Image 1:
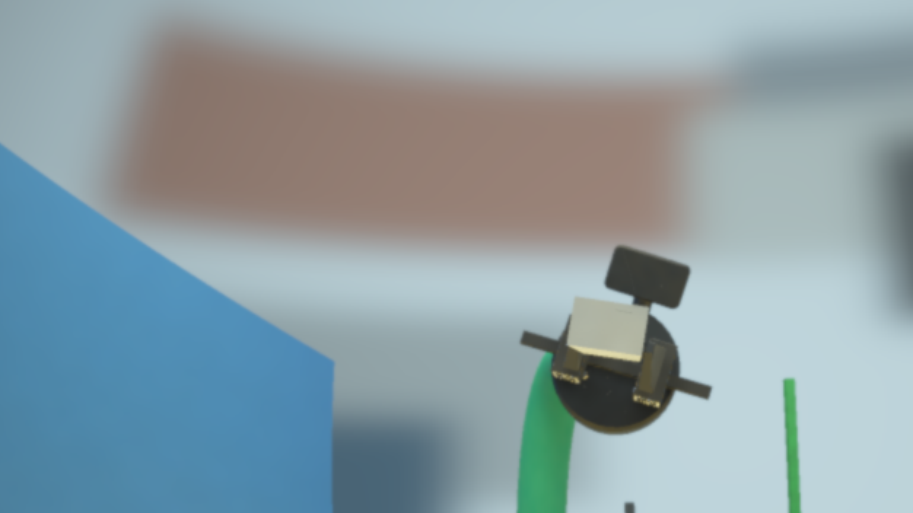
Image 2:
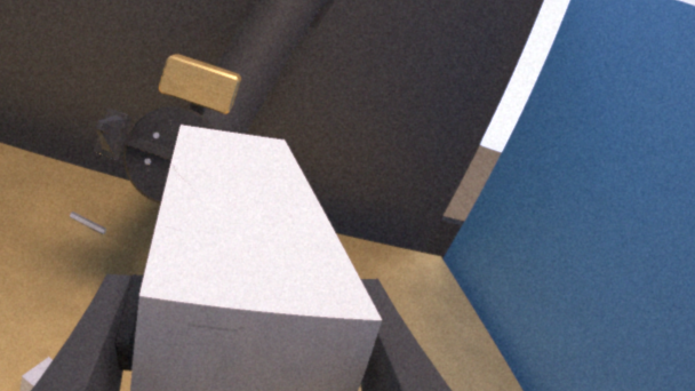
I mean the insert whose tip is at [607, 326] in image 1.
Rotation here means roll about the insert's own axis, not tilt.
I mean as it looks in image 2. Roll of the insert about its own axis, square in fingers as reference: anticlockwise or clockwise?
Clockwise

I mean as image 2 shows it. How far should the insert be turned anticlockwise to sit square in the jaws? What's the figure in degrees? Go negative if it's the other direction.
8
